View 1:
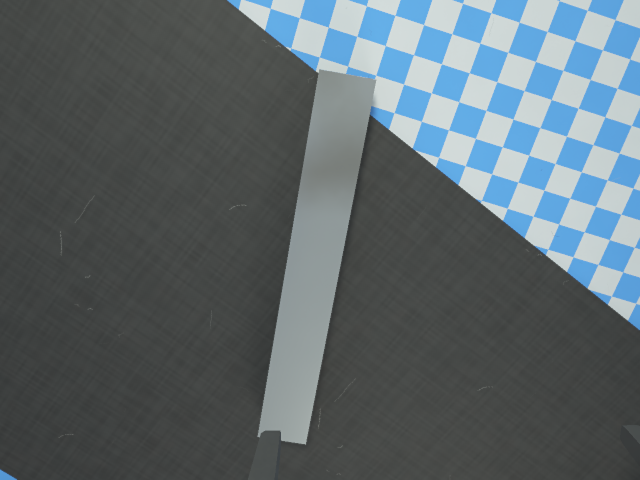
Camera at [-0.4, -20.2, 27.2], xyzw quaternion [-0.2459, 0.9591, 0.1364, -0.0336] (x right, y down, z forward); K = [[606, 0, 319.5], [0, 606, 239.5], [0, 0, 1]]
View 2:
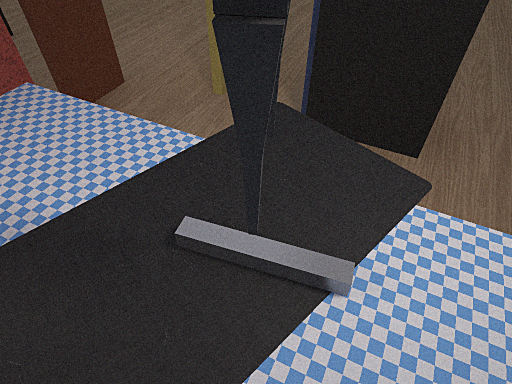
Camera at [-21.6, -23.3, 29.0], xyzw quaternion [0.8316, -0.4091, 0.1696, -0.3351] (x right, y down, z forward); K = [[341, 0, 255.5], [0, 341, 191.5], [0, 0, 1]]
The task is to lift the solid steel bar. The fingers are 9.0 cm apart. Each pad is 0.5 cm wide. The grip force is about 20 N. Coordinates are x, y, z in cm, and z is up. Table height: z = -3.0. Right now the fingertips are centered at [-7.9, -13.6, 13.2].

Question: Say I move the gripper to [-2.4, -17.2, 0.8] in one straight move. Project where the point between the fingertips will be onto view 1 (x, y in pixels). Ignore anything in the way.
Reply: [328, 150]

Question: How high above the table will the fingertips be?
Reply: 3.8 cm

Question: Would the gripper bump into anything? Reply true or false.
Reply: false
